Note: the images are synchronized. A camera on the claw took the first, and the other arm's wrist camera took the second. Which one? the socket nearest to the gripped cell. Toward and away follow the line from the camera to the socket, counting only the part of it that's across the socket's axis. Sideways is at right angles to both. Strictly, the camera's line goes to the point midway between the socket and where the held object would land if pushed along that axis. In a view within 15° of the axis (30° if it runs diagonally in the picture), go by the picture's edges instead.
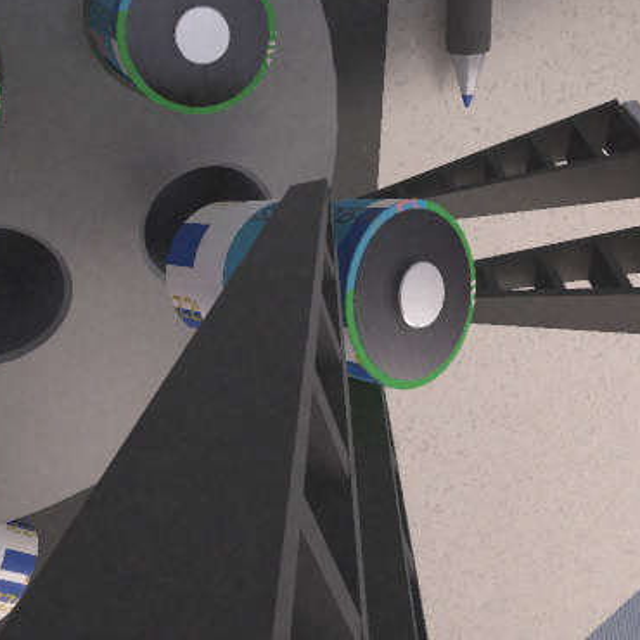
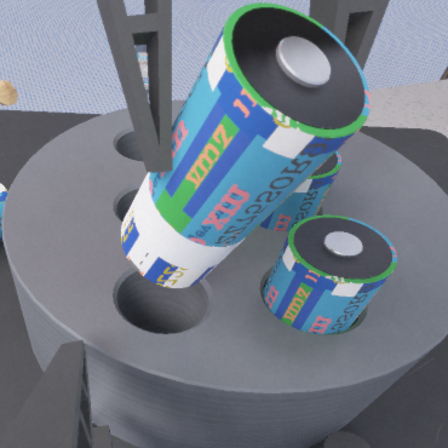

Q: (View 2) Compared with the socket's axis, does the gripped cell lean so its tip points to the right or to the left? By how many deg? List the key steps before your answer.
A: Tip at (167, 243)
50 mm back along its center line: (264, 114)
If it were straight, that would be at (193, 67)
The difference has a component of 75.9 px to the right
At about 4.6 px/mm, that's 75.9 / 4.6 = 16.5 mm
Its rear end leans asin(16.5 / 50) = 19° that way, so its tip points to the left
So: Left, 19 deg
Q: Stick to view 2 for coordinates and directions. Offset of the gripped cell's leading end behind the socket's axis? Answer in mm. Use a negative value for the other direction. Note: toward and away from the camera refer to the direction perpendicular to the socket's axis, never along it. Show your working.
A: View 2: tip at (167, 243), socket at (162, 295)
View 1: tip at (228, 269), socket at (211, 229)
Let g be the gap along the axis, d the offset away from view 2's camera, and s the offset to the right in view 2
s ≈ -1.1 mm
In view 2 it looks 16.9 mm out along the axis: 0.7 g + 0.72 d = 16.9
In view 1 it looks 10.1 mm out along the axis: 0.5 g - 0.5 d - 0.7 s = 10.1
Solving: g = 21.4 mm, d = 2.7 mm
So: 2.7
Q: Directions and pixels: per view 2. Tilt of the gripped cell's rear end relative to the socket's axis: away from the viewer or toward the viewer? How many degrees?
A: Toward, 14 deg
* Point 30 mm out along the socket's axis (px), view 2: (173, 227)
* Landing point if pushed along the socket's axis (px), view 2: (160, 289)
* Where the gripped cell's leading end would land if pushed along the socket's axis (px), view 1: (200, 234)
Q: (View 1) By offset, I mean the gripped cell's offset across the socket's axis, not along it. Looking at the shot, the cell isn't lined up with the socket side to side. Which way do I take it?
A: Right
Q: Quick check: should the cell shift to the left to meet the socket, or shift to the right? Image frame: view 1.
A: It should shift to the right.
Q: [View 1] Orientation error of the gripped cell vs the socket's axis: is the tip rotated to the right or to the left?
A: Left
